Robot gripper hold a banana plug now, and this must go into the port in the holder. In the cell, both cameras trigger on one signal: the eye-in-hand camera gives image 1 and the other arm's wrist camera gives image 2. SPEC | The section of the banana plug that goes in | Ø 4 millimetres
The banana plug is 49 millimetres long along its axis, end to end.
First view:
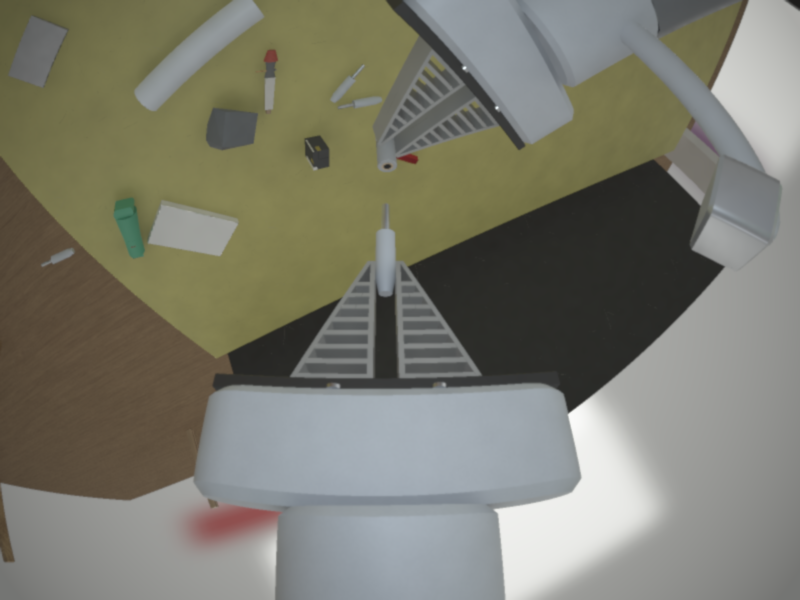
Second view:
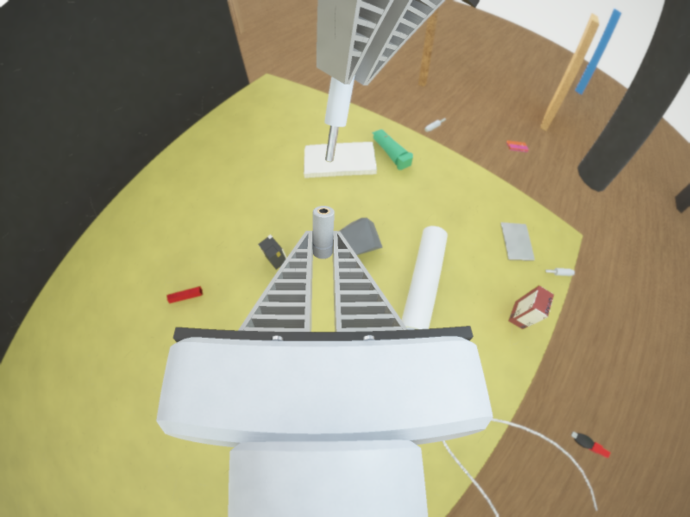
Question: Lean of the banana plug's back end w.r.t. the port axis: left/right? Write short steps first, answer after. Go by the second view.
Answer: Tip at x=329, y=161
30 mm back along its center line: x=339, y=97
If it were straight, that would be at x=332, y=96
The difference has a component of 7.2 px right
At about 2.41 px/mm, that's 7.2 / 2.41 = 3.0 mm
Its back end leans asin(3.0 / 30) = 6° that way, so its tip points left
Answer: right
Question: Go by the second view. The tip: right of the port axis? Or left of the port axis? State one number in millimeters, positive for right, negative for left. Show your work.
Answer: Tip at x=329, y=161, port at x=323, y=211
Gap along the axis ≈ 25.7 mm
Pushed straight in, it lands at x=327, y=208
Its miss has a component of 3.5 px right
Scale that way ≈ 2.02 px/mm
Offset = 3.5 / 2.02 = 1.7 mm
Answer: 1.7
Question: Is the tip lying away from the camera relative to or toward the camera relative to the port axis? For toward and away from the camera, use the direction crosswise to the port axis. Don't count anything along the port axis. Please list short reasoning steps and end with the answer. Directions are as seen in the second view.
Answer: The second view: tip at x=329, y=161, port at x=323, y=211
The first view: tip at x=385, y=204, port at x=387, y=166
Let g be the gap along the axis, d the offset away from the second view's camera, and s the offset to the right in the second view
s ≈ 1.7 mm
In the second view it looks 23.0 mm out along the axis: 0.85 g + 0.52 d = 23.0
In the first view it looks -2.7 mm across the axis (right is positive): -0.8 d - 0.6 s = -2.7
Solving: g = 25.8 mm, d = 2.1 mm
Answer: away
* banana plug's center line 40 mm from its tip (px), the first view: x=385, y=274
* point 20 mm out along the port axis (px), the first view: x=390, y=195
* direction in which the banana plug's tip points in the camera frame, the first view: [-0.02, -0.92, 0.38]
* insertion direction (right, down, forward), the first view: [-0.09, -0.95, 0.31]
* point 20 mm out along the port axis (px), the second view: x=324, y=173
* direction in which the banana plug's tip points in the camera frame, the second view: [-0.16, 0.76, 0.63]
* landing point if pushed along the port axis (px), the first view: x=382, y=166
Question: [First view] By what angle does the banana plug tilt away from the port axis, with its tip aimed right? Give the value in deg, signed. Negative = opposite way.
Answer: 4
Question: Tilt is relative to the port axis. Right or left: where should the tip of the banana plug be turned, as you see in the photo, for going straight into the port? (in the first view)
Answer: left
